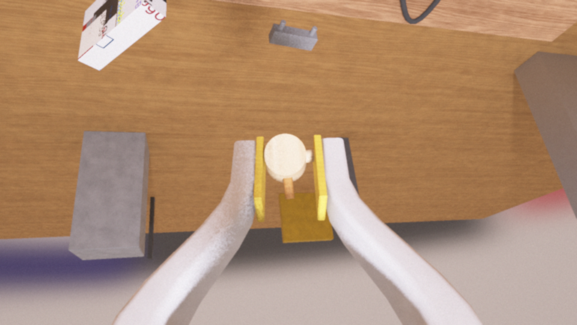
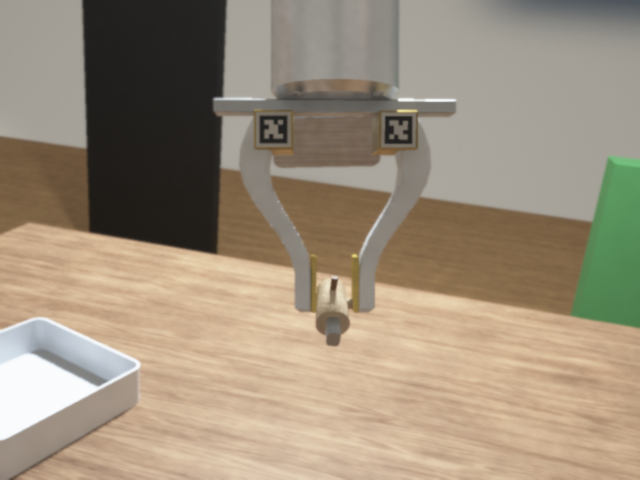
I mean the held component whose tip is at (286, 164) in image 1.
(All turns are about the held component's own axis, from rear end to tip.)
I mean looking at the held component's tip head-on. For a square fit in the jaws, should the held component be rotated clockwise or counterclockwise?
Counterclockwise
